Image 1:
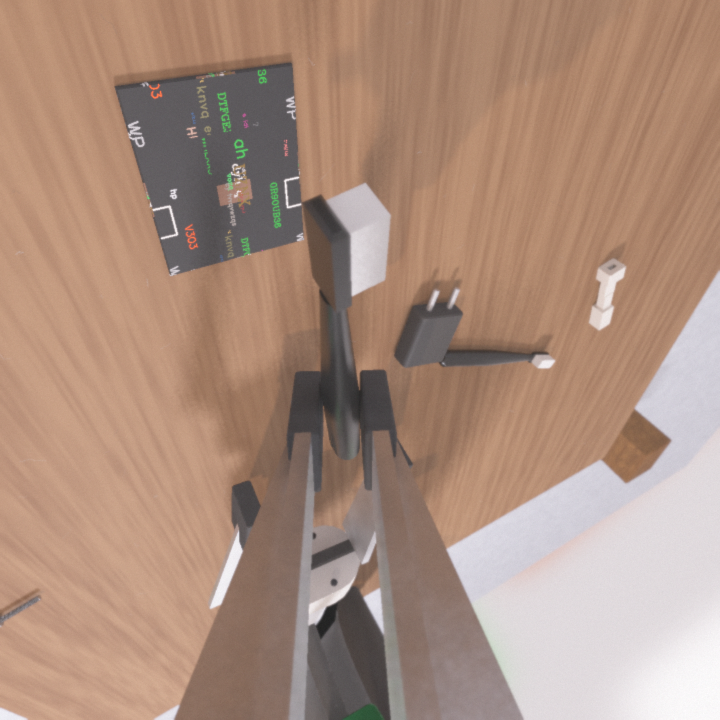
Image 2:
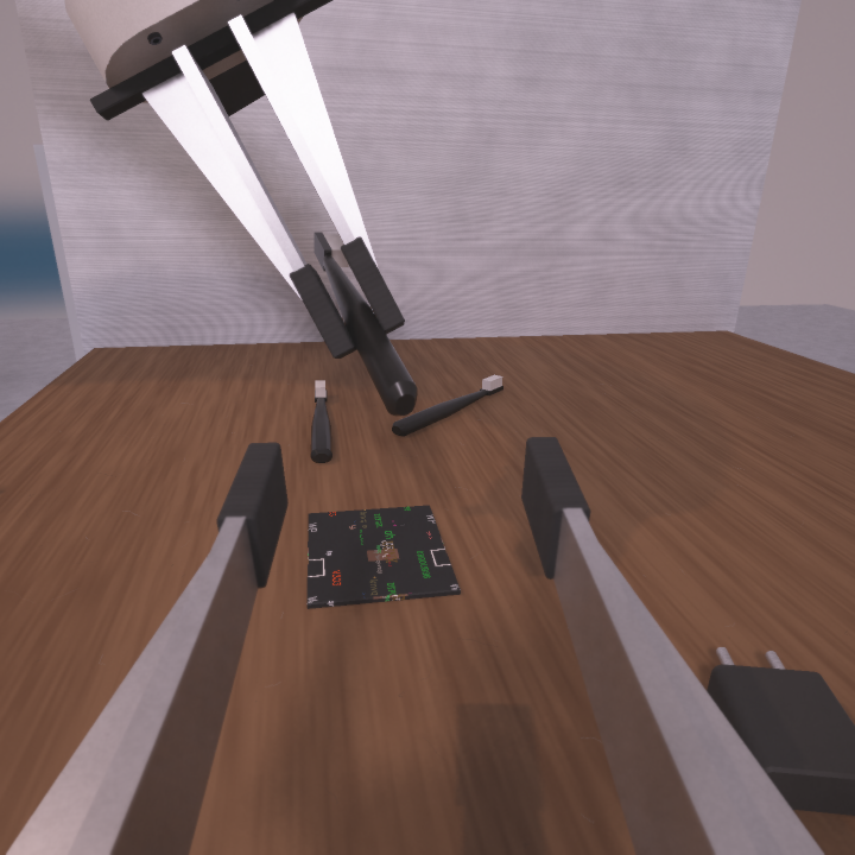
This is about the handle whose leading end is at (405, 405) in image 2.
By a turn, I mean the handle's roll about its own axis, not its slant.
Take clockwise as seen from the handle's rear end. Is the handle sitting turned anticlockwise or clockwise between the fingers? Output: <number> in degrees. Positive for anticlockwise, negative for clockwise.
28.6
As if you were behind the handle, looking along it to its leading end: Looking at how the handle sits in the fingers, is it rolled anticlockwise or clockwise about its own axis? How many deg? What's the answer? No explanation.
Anticlockwise, 28.6 deg
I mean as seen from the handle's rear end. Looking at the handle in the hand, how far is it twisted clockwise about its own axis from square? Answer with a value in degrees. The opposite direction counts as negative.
-28.6
